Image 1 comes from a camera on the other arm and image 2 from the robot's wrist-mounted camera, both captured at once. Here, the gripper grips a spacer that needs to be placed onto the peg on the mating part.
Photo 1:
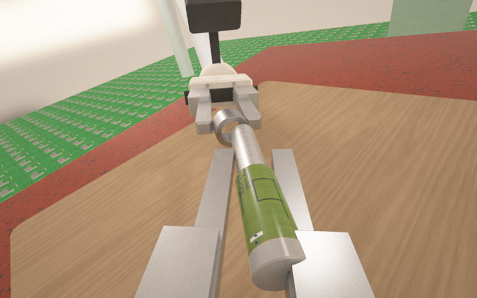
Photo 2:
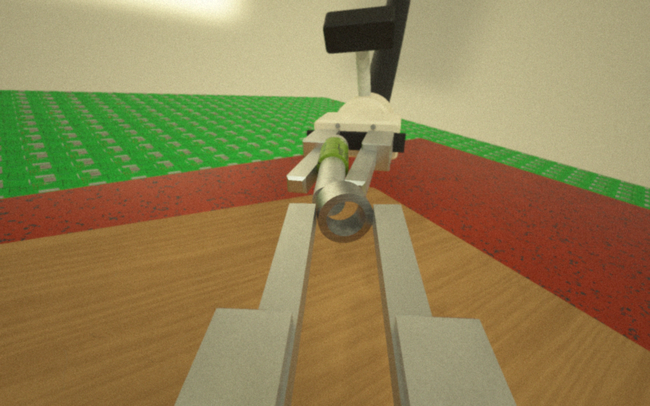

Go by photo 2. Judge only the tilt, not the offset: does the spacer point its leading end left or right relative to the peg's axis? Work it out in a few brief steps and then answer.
Leading end at x=340, y=204
10 mm back along its center line: x=343, y=213
If it were straight, that would be at x=340, y=213
The difference has a component of 3.5 px right
At about 1.99 px/mm, that's 3.5 / 1.99 = 1.8 mm
Its back end leans asin(1.8 / 10) = 10° that way, so its leading end points left
Final answer: left
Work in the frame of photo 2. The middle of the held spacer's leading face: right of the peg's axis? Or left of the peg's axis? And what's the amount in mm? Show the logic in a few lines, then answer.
Leading end at x=340, y=204, peg at x=328, y=201
Gap along the axis ≈ 4.2 mm
Pushed straight on, it lands at x=340, y=200
Its miss has a component of 12.0 px right
Scale that way ≈ 1.82 px/mm
Offset = 12.0 / 1.82 = 6.6 mm
Final answer: right, 6.6 mm
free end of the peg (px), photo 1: x=242, y=134
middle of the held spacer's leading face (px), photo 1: x=233, y=132
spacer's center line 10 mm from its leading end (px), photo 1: x=229, y=126
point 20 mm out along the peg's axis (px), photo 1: x=238, y=123
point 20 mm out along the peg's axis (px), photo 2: x=326, y=219
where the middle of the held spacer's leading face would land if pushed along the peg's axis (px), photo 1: x=233, y=134
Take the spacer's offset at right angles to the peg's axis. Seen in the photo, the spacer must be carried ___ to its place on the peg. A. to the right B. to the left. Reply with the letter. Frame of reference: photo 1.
A
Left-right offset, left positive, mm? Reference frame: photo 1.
6.4 mm
